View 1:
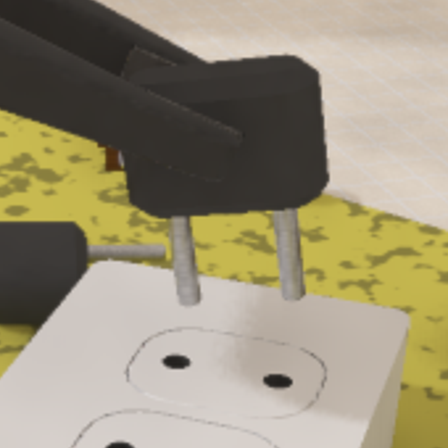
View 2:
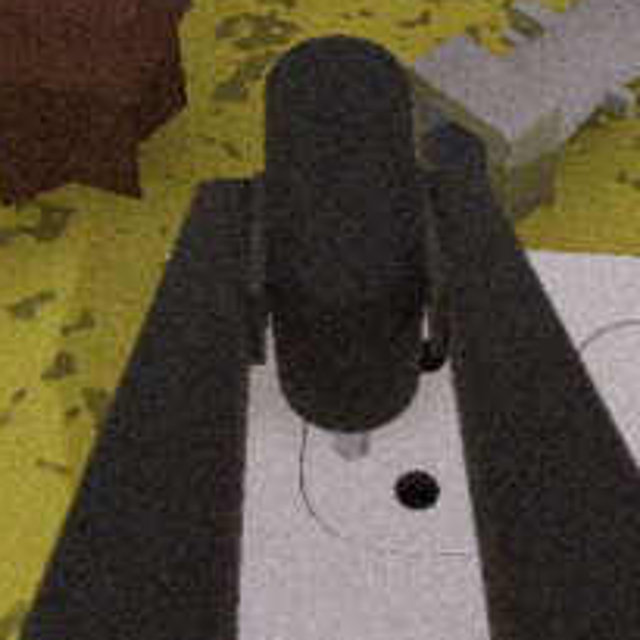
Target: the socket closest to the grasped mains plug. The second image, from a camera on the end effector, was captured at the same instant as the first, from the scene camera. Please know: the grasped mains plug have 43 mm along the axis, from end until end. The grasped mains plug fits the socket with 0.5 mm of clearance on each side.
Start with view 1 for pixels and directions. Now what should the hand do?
Tilt the grasped mains plug's rear end 10.5 degrees right, pivoting on its leading end. Twist it 7.5 degrees clockwise, as seen from its rear end. Move the grasped mains plug 0.0017 m left and 0.0084 m towards the camera. Then slide it straight in.
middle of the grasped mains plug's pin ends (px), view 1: (241, 300)
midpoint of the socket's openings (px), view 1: (226, 371)
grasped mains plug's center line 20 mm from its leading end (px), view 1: (228, 198)
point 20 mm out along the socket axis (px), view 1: (233, 272)
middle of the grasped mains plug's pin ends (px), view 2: (348, 366)
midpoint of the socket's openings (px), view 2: (421, 420)
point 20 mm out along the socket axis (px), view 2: (422, 317)
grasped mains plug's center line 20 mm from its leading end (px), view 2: (345, 283)
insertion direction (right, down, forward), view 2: [0.05, 0.74, 0.67]
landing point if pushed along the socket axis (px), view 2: (350, 417)
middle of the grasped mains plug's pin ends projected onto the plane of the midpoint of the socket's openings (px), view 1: (237, 349)
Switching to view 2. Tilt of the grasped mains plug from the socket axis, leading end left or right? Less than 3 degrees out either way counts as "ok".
ok
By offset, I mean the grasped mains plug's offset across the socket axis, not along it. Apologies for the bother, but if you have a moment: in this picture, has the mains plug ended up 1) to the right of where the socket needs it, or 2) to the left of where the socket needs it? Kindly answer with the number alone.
2
